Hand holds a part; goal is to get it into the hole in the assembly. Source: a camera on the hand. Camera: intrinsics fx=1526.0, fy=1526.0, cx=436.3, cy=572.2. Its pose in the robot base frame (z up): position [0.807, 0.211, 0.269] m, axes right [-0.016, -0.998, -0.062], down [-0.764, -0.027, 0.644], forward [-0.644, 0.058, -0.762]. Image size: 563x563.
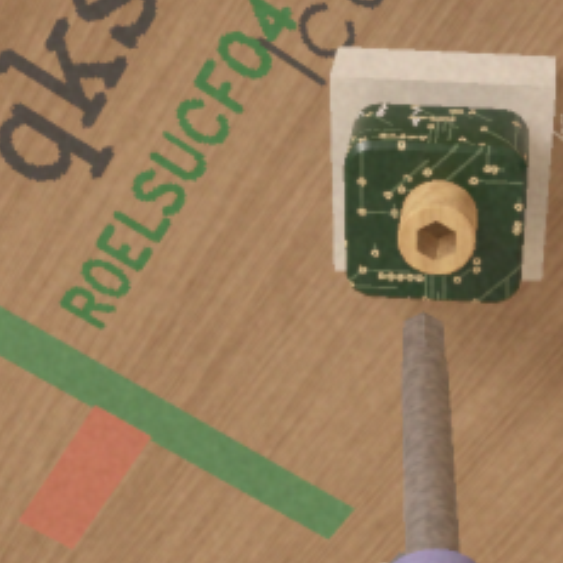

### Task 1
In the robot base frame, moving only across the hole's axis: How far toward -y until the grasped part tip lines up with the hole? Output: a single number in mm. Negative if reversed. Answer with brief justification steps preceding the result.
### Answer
Move to the right ≈ 0.3 mm, along [-0.13, -0.99, 0.00]
Move away from the viewer ≈ 2.9 mm, along [-0.99, 0.13, 0.00]
y: 0.3 × -0.99 + 2.9 × 0.13 = 0.1 mm
=> -0.1
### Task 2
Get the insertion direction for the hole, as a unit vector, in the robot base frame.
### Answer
[0.00, 0.00, -1.00]
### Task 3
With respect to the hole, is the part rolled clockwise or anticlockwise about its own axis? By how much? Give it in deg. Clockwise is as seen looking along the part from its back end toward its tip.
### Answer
clockwise, 2°
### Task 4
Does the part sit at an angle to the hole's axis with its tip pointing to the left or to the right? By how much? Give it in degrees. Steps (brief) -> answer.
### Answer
Tip at [422, 330]
50 mm back along its center line: [432, 543]
If it were straight, that would be at [395, 541]
The difference has a component of 37.2 px to the right
At about 8.07 px/mm, that's 37.2 / 8.07 = 4.6 mm
Its back end leans asin(4.6 / 50) = 5° that way, so its tip points to the left
=> left, 5°
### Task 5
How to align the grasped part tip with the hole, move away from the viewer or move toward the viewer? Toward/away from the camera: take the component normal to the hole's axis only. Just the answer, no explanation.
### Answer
away
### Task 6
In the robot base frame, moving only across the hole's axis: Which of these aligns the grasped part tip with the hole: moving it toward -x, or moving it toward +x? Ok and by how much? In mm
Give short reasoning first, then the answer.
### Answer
Move to the right ≈ 0.3 mm, along [-0.13, -0.99, 0.00]
Move away from the viewer ≈ 2.9 mm, along [-0.99, 0.13, 0.00]
x: 0.3 × -0.13 + 2.9 × -0.99 = -2.9 mm
=> -x, 2.9 mm
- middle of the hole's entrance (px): [436, 241]
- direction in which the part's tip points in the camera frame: [-0.03, -0.65, 0.76]
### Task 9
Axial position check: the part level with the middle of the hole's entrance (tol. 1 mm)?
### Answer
no
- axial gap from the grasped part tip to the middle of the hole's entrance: 33.0 mm
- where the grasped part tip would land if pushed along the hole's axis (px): [436, 225]
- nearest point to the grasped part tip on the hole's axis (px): [422, 346]
